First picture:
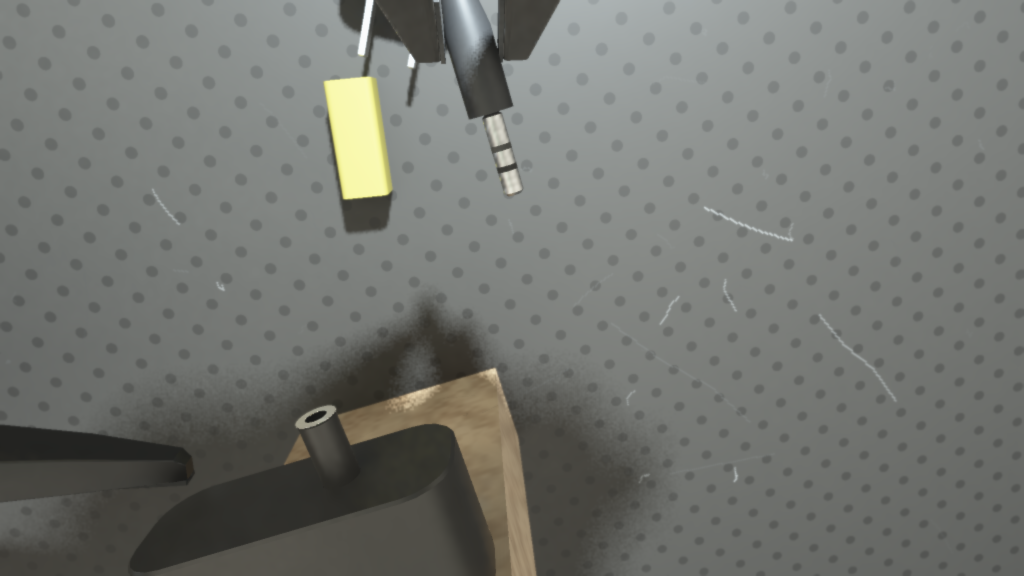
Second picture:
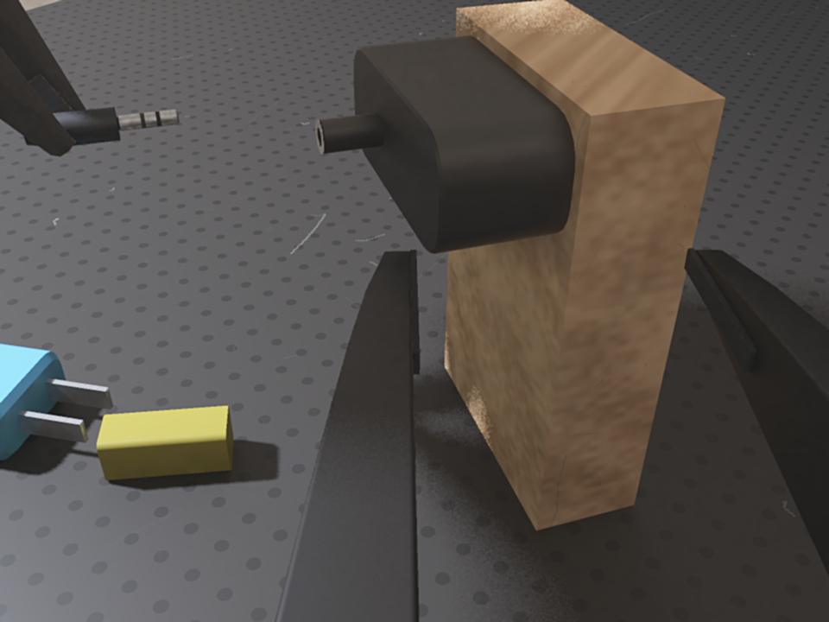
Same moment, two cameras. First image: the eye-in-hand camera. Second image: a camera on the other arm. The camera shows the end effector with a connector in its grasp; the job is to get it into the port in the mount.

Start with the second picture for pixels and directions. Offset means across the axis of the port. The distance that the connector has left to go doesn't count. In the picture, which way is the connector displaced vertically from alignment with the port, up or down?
Up

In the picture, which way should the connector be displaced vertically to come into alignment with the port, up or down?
Down

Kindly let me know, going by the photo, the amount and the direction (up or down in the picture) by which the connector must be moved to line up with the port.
Down, 7.8 mm

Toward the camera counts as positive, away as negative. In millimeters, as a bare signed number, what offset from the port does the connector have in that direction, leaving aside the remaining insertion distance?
-43.7

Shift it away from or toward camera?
Toward
